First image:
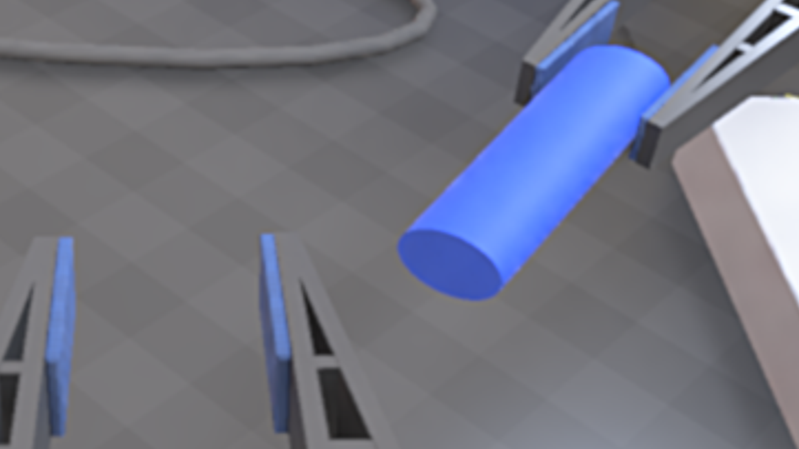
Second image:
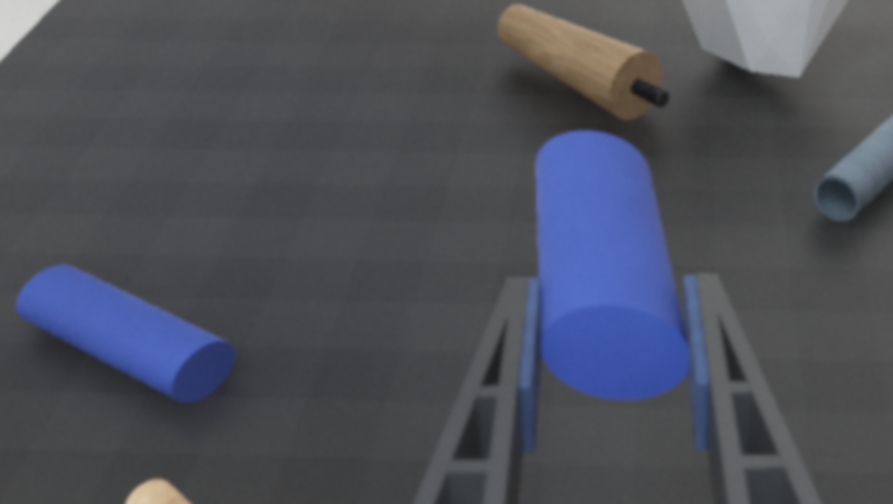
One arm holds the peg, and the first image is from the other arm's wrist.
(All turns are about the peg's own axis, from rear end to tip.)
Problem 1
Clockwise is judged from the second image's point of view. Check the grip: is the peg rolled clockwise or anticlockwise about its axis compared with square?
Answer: Clockwise
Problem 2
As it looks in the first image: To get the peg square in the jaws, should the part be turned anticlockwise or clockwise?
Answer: Clockwise
